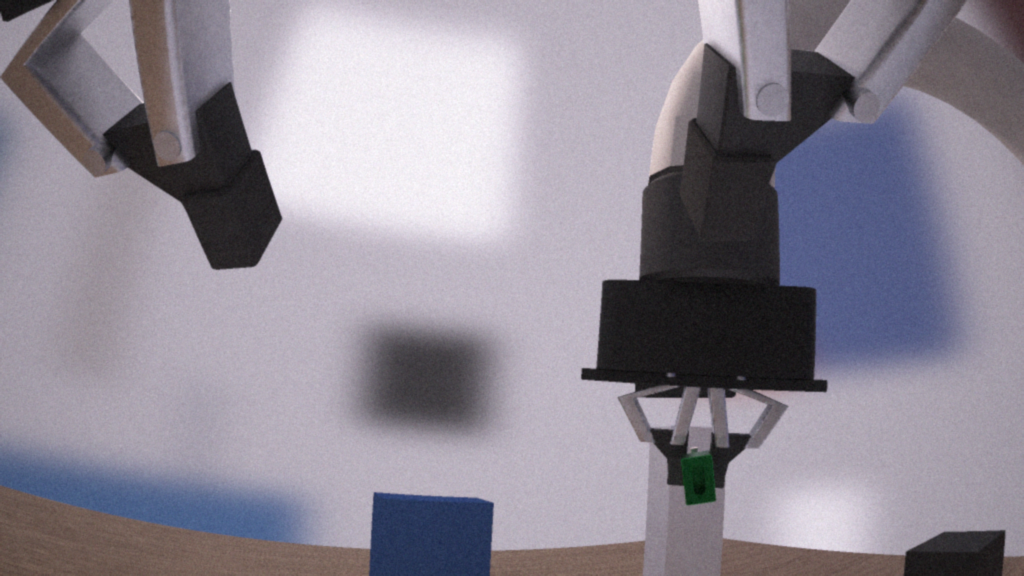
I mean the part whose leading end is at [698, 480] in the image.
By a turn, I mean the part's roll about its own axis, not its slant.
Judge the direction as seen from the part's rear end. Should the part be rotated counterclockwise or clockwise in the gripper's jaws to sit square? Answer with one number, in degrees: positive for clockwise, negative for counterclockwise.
-12

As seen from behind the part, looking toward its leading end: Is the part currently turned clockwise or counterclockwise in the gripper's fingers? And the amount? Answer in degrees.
12° clockwise

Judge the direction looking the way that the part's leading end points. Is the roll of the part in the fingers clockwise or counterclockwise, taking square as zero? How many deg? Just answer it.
12° clockwise
